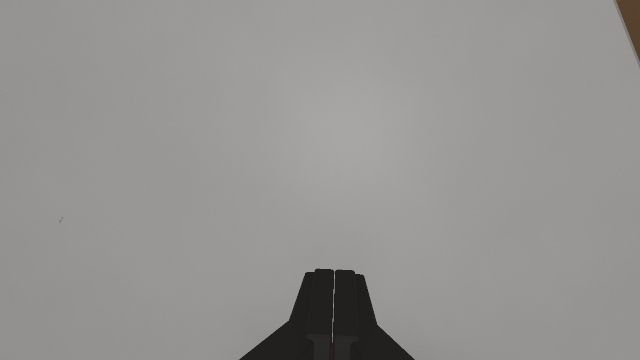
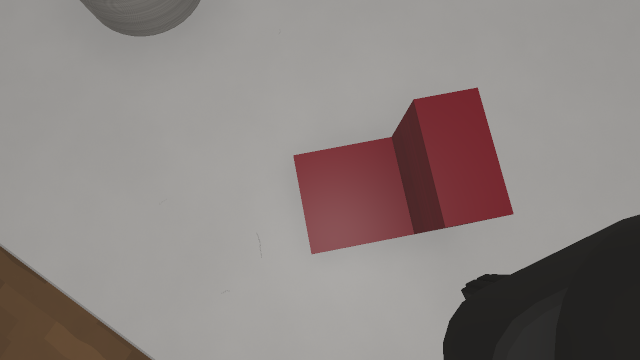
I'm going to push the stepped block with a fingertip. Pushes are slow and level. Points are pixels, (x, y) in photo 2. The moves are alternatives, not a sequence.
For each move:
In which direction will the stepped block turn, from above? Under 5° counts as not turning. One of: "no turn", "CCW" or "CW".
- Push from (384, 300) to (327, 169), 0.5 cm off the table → CW
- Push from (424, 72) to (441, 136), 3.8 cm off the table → CW
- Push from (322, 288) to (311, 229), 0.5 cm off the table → CW
